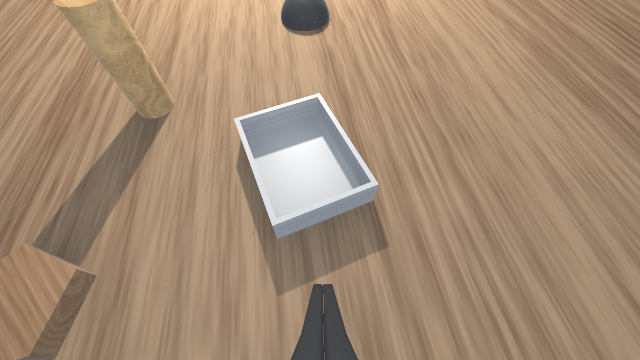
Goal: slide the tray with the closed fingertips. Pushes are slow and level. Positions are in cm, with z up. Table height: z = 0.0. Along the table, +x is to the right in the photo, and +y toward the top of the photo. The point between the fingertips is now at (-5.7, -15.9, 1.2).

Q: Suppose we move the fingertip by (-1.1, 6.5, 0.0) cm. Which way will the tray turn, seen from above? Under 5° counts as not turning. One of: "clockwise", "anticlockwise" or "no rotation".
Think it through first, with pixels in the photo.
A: The push goes from (323, 293) to (307, 201).
In the photo, it goes mostly up.
The center of mass is at (301, 161).
The push's line passes through the center of mass.
Pushing up, through the center of mass, slides it with almost no turn.
Answer: no rotation
